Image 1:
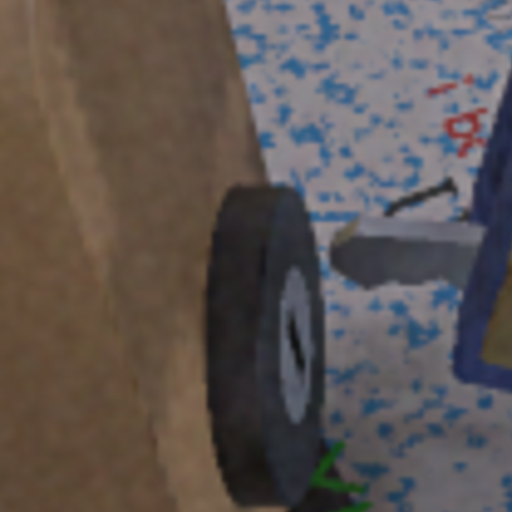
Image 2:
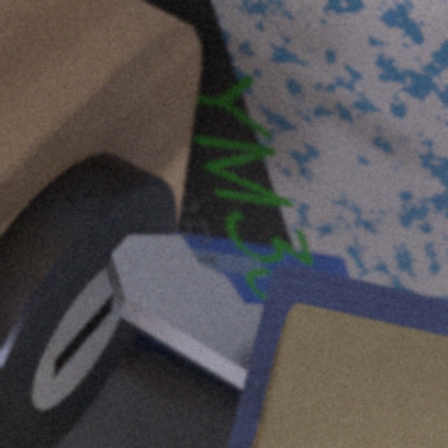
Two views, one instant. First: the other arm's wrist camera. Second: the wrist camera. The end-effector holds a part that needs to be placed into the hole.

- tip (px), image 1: (332, 251)
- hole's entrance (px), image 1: (295, 345)
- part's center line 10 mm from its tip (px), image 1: (439, 259)
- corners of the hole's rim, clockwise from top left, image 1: (289, 303), (304, 362), (301, 387), (285, 328)
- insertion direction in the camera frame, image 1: [-1.00, 0.00, 0.05]
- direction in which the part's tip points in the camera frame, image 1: [-0.99, -0.09, 0.13]
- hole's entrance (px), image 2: (83, 334)
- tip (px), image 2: (117, 253)
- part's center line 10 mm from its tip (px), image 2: (231, 322)
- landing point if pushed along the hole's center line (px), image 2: (95, 242)
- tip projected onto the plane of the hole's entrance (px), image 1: (311, 251)

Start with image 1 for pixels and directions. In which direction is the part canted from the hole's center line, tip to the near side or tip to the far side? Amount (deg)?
far side, 5 deg

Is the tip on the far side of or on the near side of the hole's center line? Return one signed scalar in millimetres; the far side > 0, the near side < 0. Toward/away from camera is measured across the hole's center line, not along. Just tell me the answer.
8

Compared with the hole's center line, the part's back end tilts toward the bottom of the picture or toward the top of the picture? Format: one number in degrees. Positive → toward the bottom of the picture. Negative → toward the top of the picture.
5

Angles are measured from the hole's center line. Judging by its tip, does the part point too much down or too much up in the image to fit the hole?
up

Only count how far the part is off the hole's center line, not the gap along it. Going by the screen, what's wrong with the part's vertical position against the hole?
It's high

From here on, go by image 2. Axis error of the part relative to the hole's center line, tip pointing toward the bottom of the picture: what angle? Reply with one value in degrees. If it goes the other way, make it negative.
-4

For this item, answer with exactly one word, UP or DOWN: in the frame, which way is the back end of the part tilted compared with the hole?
DOWN

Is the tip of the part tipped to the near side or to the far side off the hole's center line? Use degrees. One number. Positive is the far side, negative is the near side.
-5

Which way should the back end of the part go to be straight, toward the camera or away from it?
Toward the camera, by 5°.
